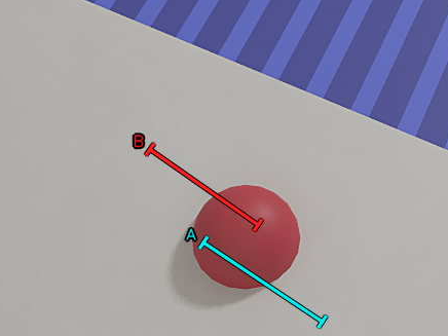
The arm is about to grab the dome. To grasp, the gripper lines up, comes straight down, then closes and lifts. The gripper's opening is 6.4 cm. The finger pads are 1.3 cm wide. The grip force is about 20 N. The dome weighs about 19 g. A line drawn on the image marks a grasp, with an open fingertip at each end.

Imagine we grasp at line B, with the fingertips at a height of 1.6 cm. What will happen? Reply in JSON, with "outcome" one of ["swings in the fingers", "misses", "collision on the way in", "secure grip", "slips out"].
{"outcome": "collision on the way in"}
